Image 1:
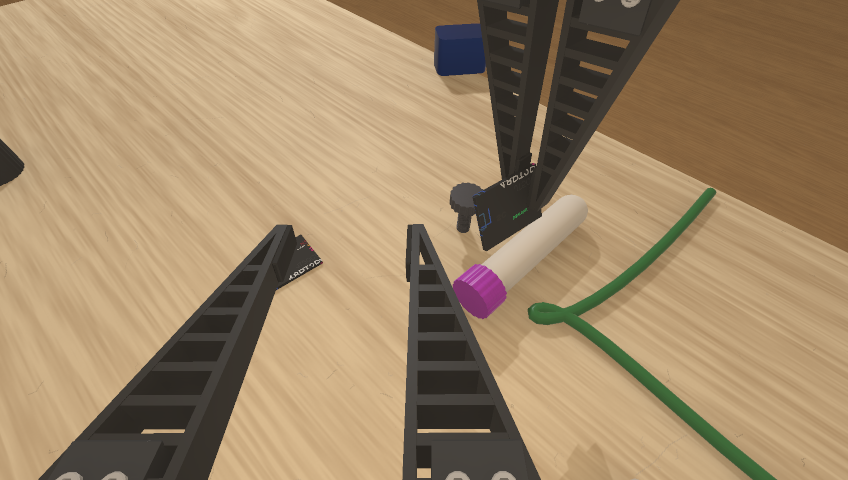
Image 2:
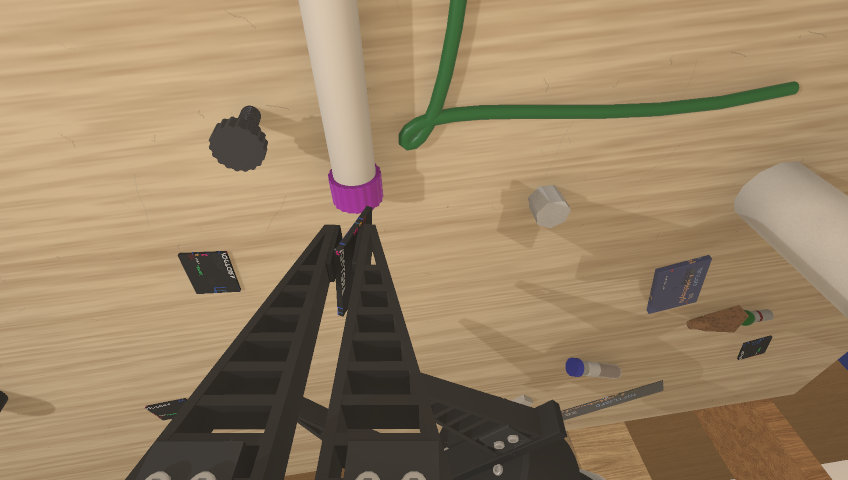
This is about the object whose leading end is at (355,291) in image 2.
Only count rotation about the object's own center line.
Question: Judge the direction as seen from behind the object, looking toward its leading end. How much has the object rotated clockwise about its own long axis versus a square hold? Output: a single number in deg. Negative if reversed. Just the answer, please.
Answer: +18

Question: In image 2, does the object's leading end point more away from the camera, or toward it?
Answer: away
